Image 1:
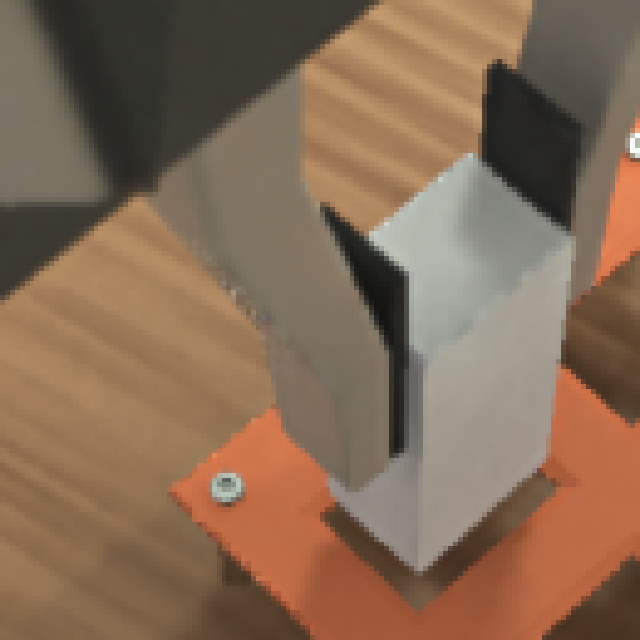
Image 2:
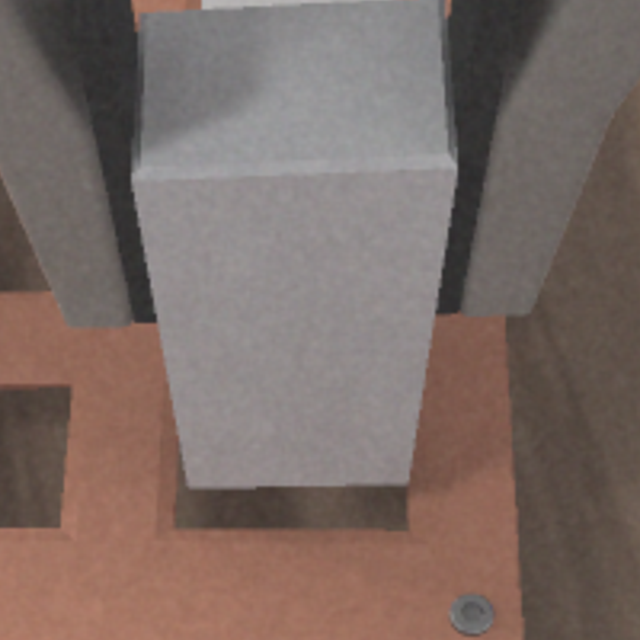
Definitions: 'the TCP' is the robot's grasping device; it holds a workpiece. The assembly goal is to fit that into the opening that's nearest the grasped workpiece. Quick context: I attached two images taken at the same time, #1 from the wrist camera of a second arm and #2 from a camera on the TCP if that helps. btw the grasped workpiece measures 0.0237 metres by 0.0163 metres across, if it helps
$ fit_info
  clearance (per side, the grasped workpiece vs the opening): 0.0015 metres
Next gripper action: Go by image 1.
It's lined up and straight, so guide it straight in.
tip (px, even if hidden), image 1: [438, 478]
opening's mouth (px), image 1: [440, 498]
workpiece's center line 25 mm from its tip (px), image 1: [442, 383]
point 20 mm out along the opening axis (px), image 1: [444, 425]
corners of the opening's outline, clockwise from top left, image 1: [317, 513], [462, 392], [563, 484], [418, 609]
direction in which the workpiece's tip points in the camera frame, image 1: [-0.03, 0.42, 0.91]
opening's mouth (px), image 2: [291, 450]
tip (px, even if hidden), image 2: [296, 423]
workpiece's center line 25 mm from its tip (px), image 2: [294, 295]
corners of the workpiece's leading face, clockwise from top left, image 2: [197, 367], [395, 362], [400, 481], [195, 485]
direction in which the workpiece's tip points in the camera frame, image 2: [0.10, 0.40, 0.91]
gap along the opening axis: 6.5 mm
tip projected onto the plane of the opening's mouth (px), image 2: [296, 450]
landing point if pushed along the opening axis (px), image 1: [437, 501]
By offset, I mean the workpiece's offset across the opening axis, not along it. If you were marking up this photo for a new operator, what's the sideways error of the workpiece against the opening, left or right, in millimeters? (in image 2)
Right, 0.6 mm
